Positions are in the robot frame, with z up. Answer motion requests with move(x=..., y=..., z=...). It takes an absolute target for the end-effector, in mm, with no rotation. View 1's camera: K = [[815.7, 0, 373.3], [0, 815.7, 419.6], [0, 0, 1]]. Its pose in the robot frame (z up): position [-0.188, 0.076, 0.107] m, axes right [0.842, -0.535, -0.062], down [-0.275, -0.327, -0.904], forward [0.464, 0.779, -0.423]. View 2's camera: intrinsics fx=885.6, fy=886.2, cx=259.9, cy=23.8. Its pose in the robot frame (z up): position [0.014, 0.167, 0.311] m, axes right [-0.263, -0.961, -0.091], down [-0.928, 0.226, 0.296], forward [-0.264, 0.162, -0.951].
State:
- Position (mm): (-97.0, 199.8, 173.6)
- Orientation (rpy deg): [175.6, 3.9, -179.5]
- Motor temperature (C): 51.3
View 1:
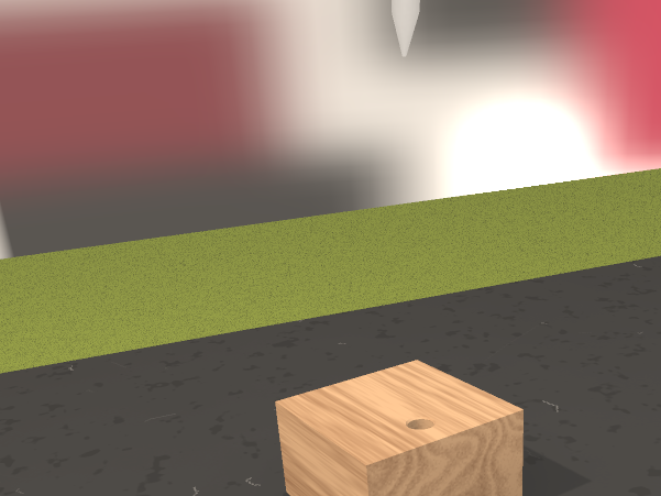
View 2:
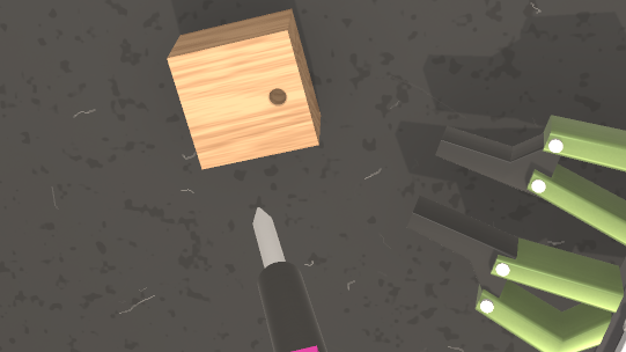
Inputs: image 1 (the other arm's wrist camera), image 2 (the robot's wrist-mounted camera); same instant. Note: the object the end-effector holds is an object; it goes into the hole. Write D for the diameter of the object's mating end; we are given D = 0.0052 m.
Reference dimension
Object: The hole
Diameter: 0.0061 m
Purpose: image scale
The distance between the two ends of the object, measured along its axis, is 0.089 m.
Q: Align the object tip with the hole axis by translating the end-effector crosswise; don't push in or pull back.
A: move(x=-96.5, y=200.3, z=173.6)

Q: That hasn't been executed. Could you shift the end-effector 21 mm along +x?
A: move(x=-76.0, y=199.8, z=173.6)
